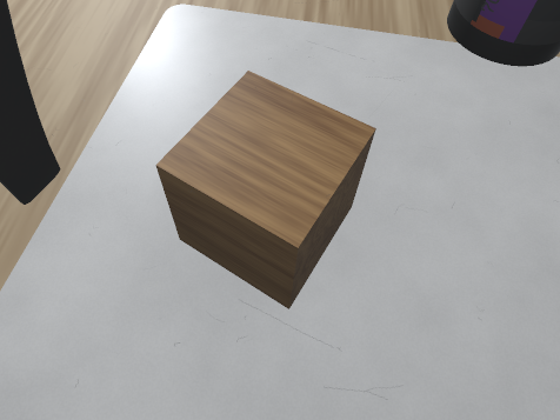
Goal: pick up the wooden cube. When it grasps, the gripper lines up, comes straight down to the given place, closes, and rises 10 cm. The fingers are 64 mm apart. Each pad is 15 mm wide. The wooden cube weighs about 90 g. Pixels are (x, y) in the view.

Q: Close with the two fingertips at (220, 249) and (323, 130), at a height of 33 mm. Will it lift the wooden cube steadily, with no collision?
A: Yes.
